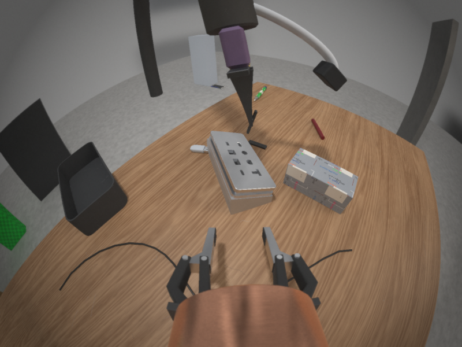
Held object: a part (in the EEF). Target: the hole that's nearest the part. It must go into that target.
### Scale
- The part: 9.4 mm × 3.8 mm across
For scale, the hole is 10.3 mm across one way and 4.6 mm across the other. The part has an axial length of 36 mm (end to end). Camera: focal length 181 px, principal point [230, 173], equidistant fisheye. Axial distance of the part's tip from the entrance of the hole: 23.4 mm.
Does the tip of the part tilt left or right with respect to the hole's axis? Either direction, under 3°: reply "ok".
ok
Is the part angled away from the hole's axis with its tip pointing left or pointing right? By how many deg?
0°
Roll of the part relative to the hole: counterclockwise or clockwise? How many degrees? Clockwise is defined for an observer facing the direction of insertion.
Unclear from this view: probably between 57° clockwise and 16° counterclockwise. I'd look again from closer, or from another side.
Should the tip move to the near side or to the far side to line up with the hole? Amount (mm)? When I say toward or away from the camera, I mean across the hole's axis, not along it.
Unclear from this view: probably between 6.0 mm to the near side and 8.0 mm to the far side. A closer look or another angle would help.
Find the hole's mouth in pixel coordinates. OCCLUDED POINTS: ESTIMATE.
[239, 144]
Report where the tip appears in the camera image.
[247, 132]
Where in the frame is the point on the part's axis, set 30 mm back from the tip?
[254, 114]
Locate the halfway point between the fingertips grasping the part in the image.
[251, 124]
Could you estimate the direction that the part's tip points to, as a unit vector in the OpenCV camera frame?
[-0.29, 0.72, 0.63]
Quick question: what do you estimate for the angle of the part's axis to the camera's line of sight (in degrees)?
65°
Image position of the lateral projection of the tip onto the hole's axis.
[244, 131]
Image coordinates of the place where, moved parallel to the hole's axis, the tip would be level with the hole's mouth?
[242, 145]
